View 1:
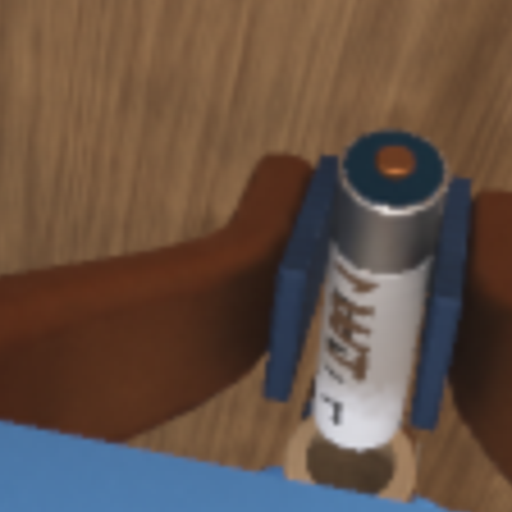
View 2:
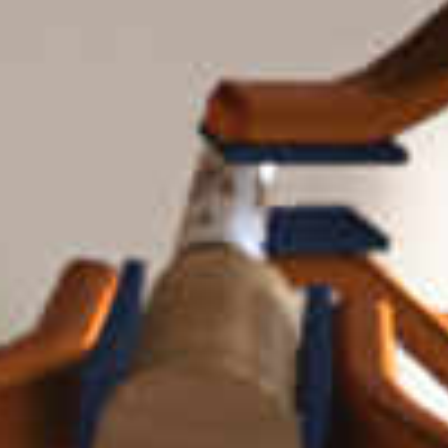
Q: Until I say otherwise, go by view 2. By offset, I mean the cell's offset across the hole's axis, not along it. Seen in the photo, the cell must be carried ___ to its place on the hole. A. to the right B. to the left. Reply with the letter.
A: A
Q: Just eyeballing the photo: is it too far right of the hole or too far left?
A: It's too far left.
